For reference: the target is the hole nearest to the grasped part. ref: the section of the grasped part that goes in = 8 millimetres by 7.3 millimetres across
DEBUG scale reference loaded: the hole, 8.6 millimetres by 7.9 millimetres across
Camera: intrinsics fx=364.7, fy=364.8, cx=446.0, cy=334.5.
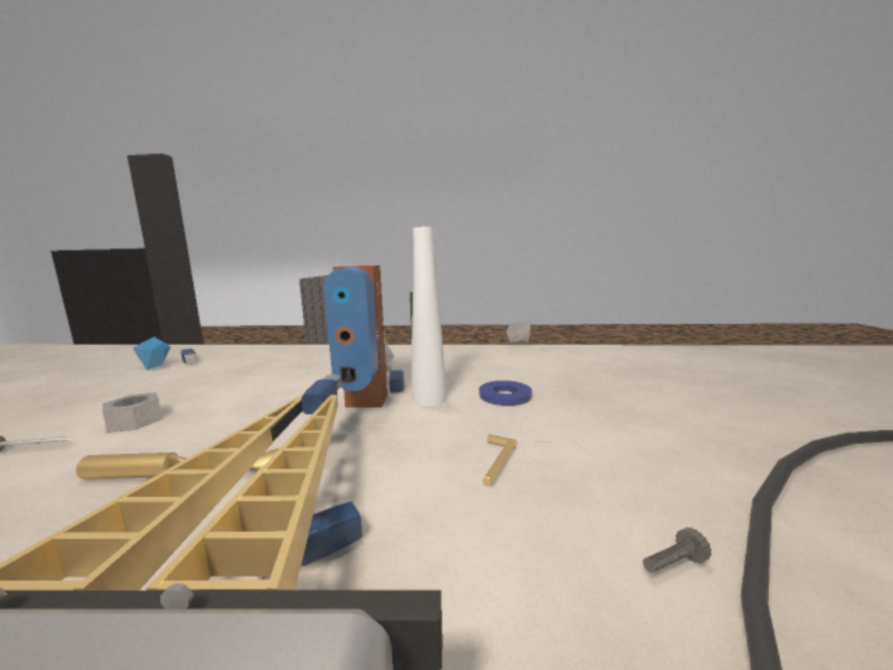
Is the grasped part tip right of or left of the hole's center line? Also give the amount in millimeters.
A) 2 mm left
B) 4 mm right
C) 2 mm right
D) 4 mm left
D
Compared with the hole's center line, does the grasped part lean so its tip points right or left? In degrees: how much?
left, 0.3°
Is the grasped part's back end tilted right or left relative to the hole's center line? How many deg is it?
right, 0.3°
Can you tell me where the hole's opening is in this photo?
[348, 374]
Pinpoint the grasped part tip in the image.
[334, 381]
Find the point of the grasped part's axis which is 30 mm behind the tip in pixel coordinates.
[314, 402]
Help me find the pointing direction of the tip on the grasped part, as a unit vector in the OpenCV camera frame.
[0.02, -0.21, 0.98]
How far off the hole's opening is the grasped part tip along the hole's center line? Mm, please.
12 mm
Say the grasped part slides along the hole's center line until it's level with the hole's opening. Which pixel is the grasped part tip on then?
[341, 374]
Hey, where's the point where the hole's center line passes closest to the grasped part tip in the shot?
[341, 381]
